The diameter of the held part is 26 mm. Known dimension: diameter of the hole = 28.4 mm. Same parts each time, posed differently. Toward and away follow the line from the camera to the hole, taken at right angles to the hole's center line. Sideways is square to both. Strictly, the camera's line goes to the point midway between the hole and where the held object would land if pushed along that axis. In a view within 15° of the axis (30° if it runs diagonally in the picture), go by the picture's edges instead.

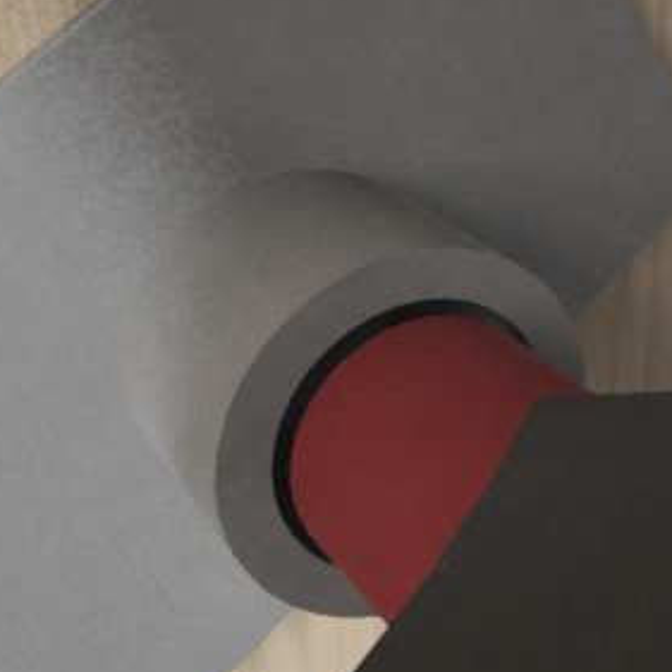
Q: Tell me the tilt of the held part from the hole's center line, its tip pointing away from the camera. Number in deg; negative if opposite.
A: 0
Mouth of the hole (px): (418, 438)
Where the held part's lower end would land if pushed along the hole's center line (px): (418, 438)

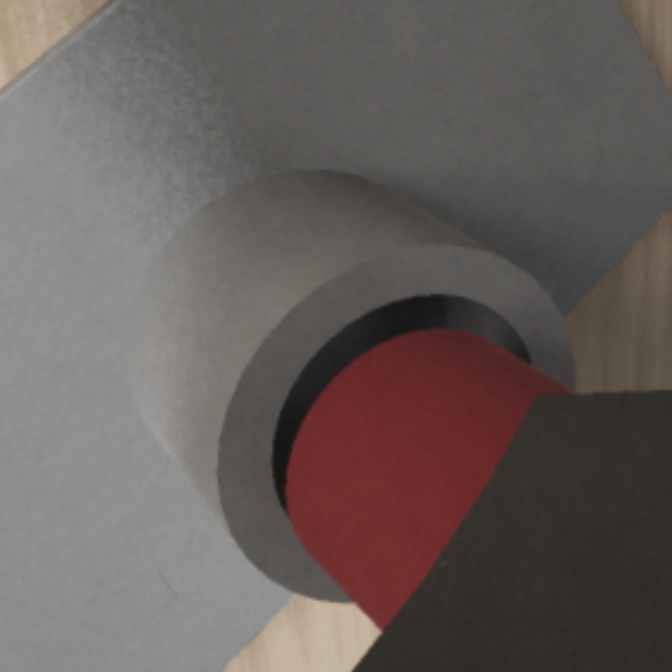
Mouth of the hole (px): (413, 429)
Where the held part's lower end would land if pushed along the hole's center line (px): (394, 436)

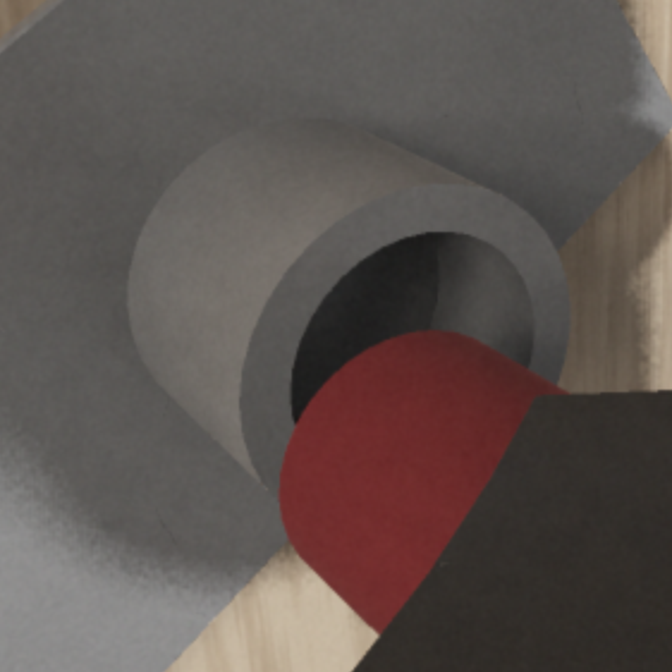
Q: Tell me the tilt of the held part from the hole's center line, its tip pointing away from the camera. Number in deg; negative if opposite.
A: 3
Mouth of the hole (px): (421, 364)
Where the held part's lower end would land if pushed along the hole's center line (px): (358, 418)

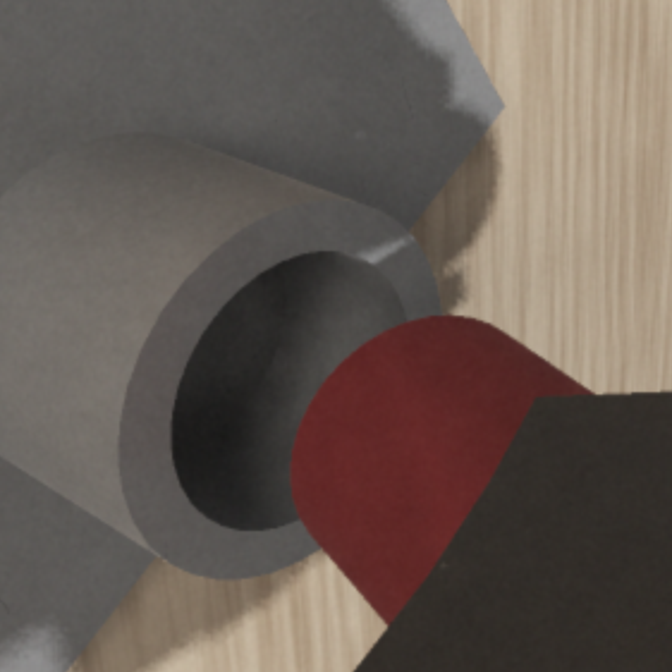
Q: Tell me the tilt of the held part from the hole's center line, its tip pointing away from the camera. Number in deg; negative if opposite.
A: 15
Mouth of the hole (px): (301, 392)
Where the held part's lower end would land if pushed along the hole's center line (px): (334, 399)

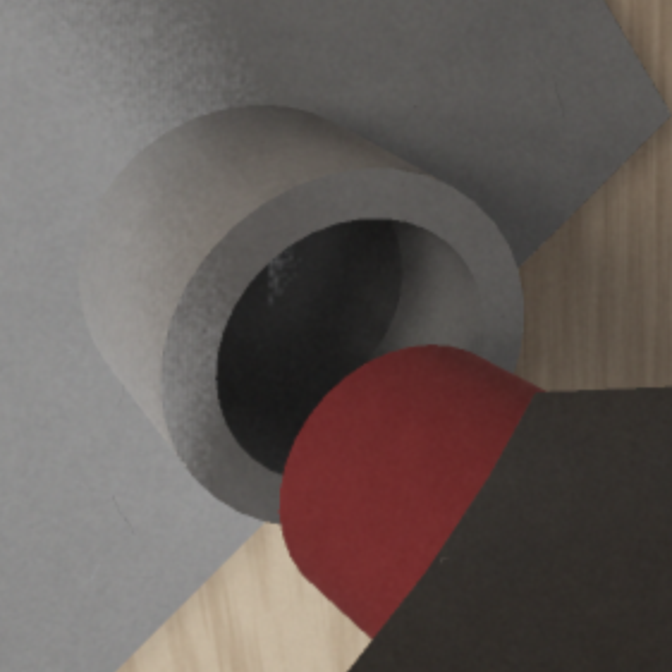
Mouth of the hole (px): (359, 354)
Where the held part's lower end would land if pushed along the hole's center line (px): (354, 423)

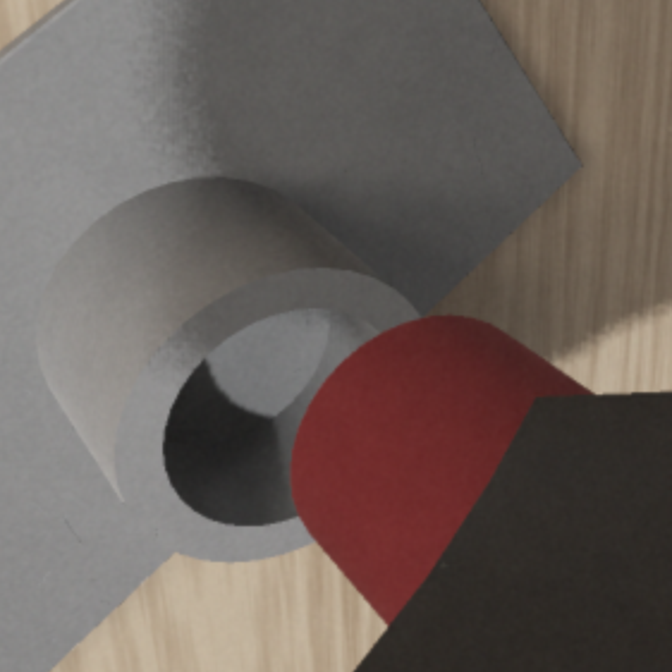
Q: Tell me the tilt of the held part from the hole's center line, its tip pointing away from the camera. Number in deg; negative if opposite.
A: 6
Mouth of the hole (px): (289, 420)
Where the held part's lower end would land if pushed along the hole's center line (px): (292, 312)

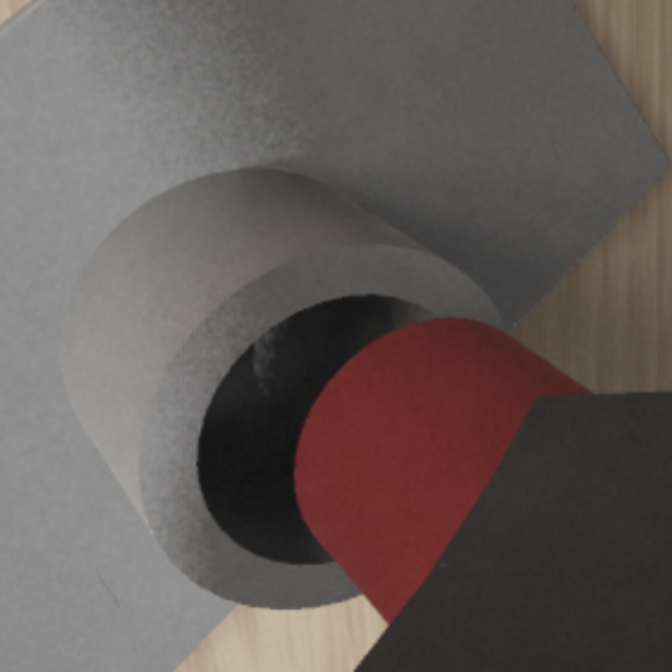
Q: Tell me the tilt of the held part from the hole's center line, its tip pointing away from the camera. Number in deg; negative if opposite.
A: 1
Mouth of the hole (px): (346, 432)
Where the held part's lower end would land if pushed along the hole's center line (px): (395, 416)

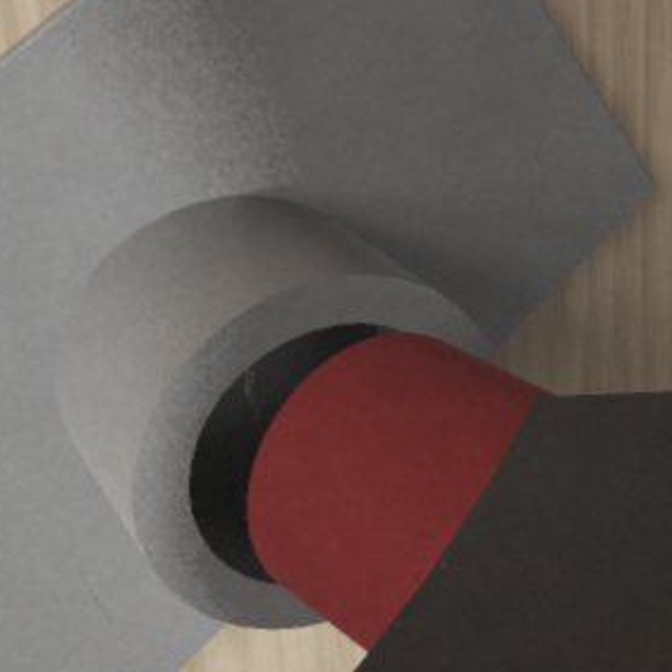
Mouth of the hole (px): (335, 457)
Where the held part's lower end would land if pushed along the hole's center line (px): (329, 421)
